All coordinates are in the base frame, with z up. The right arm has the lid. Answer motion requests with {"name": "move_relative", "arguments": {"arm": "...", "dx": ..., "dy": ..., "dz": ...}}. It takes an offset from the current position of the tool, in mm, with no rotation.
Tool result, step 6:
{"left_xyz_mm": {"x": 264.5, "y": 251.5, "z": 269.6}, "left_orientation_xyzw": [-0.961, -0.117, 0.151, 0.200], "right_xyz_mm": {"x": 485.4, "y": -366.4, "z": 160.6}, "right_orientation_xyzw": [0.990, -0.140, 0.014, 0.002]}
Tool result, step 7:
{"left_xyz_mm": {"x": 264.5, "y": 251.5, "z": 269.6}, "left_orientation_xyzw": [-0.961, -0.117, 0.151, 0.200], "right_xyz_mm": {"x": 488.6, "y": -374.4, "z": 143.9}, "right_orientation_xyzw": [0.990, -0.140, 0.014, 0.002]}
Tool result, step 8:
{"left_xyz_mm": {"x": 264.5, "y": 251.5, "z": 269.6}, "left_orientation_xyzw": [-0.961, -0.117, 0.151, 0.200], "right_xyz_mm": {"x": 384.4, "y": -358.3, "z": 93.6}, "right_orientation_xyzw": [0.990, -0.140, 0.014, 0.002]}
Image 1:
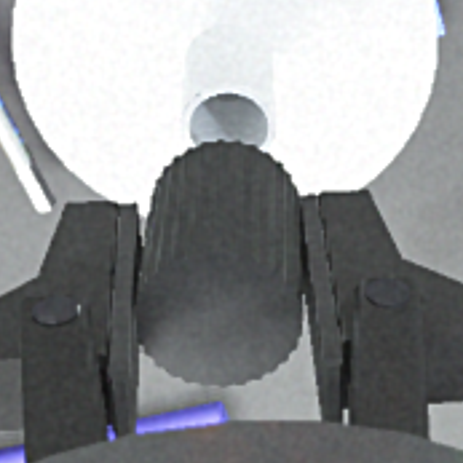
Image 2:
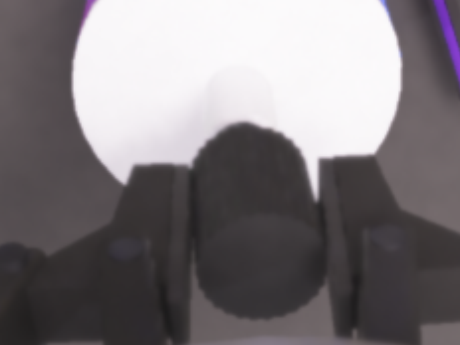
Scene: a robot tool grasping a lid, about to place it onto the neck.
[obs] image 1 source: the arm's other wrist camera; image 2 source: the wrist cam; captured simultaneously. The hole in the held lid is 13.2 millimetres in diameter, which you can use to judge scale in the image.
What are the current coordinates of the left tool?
{"x": 264.5, "y": 251.5, "z": 269.6}
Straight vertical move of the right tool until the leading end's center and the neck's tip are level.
{"name": "move_relative", "arguments": {"arm": "right", "dx": 0.0, "dy": 0.0, "dz": -13.3}}
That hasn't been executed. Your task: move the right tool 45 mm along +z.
{"name": "move_relative", "arguments": {"arm": "right", "dx": 0.0, "dy": 0.0, "dz": 45.0}}
